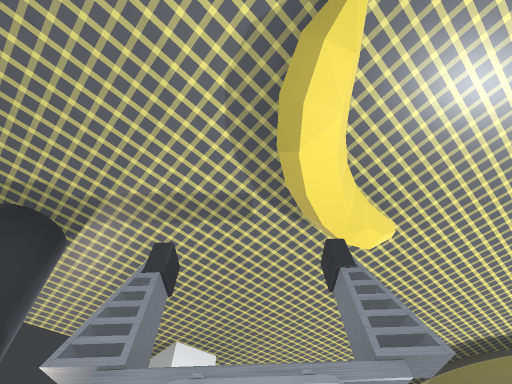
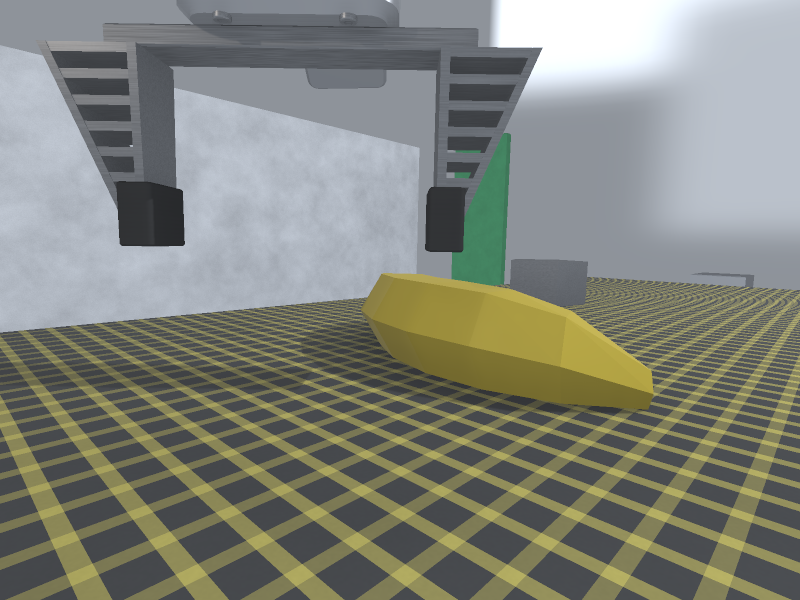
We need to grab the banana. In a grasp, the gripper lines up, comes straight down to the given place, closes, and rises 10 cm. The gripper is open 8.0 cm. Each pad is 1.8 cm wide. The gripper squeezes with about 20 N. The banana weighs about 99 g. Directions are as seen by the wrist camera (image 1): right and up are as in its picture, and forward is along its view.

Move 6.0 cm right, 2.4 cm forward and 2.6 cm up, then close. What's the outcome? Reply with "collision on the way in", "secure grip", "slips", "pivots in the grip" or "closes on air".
secure grip

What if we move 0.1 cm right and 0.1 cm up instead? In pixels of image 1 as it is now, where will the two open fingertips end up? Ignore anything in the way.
(178, 253) and (323, 250)

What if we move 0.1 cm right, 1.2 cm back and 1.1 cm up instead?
(171, 240) and (330, 236)
